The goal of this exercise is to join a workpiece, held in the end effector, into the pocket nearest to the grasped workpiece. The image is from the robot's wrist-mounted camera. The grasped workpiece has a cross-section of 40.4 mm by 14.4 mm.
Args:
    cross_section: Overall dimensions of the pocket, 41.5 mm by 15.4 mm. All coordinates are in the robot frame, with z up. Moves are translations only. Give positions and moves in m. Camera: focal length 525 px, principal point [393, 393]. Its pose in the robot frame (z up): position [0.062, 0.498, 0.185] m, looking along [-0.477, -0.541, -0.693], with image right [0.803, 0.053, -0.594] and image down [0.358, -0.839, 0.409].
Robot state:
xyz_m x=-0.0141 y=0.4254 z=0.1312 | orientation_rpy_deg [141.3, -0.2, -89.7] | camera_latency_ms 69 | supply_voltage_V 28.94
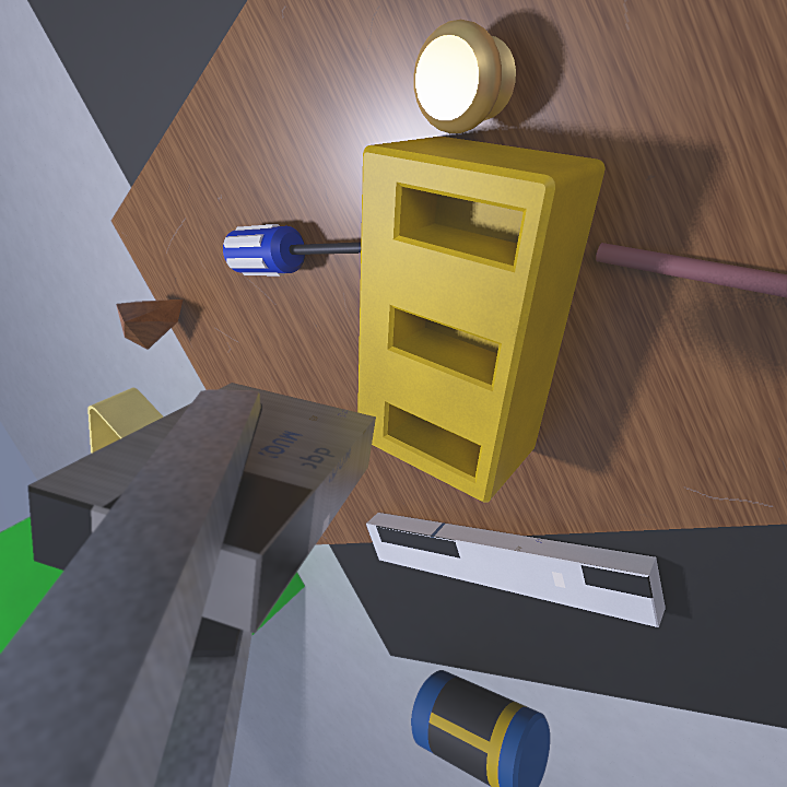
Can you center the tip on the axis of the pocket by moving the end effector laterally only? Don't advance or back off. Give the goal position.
x=-0.0097 y=0.4254 z=0.1312

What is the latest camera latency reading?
69 ms
